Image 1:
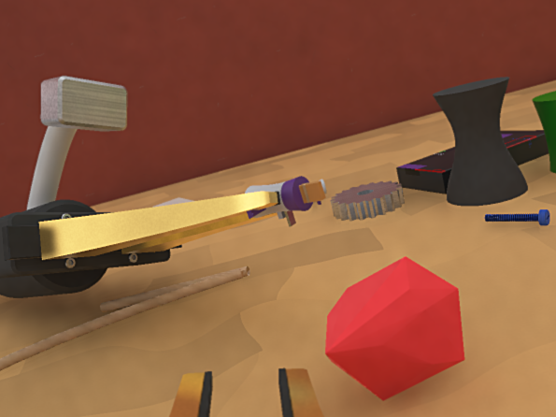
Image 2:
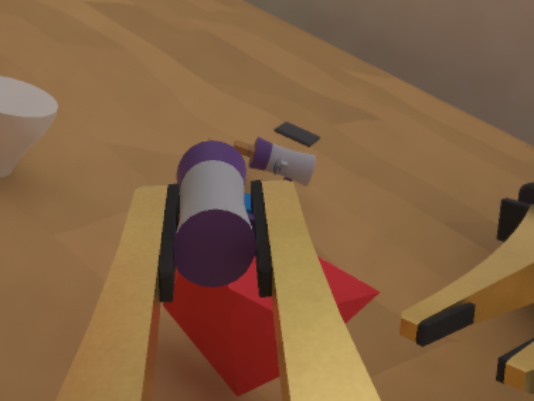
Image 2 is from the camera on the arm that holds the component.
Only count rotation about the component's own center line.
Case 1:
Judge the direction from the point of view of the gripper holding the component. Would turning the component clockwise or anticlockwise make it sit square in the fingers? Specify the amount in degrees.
Anticlockwise, 20 degrees
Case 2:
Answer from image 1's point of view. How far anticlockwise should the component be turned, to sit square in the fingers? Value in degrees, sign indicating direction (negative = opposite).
-20
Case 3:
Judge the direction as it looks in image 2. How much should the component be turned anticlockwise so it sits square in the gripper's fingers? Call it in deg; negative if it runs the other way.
20
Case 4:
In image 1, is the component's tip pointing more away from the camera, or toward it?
Toward
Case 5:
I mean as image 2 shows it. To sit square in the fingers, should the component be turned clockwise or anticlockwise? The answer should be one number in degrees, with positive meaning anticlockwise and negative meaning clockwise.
20
